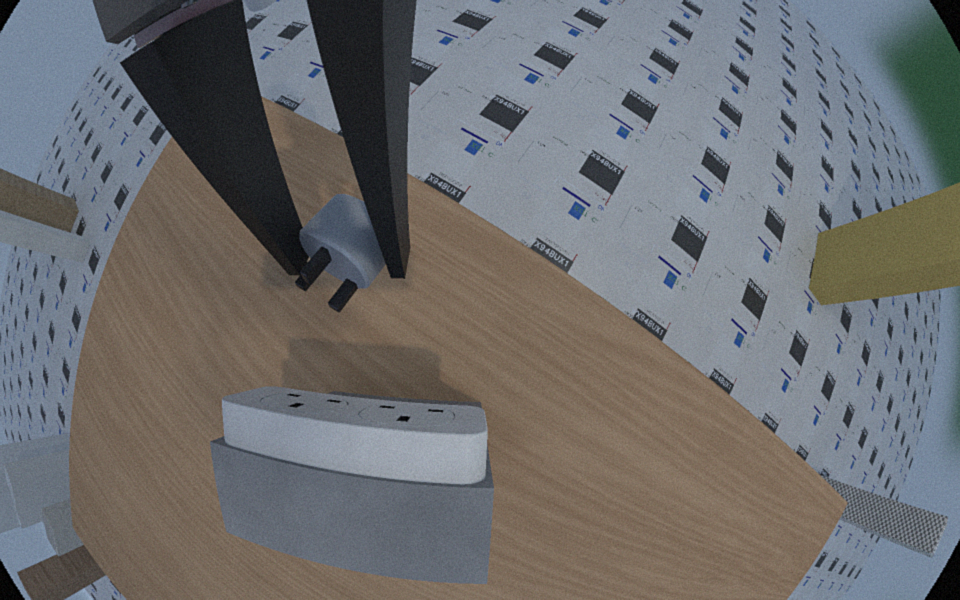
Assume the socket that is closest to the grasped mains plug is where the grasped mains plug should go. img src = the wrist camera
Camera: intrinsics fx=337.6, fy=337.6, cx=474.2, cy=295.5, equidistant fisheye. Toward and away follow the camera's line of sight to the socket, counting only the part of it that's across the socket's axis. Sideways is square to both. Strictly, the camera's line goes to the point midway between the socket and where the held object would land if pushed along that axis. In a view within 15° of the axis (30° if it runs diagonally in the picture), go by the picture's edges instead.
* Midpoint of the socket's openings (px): [304, 401]
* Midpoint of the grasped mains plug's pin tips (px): [310, 287]
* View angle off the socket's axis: 76.9 degrees
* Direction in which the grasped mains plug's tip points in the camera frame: [-0.44, 0.76, -0.48]
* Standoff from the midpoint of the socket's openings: 51 mm
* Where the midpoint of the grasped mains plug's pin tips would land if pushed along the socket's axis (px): [306, 401]
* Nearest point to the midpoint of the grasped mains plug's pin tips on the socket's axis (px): [308, 287]
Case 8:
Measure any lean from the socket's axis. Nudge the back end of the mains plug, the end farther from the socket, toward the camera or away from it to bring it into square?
Toward the camera
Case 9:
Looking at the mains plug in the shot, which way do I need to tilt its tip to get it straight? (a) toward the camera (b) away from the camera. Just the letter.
b
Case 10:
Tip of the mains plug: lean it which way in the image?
Right
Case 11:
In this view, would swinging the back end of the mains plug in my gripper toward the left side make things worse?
No
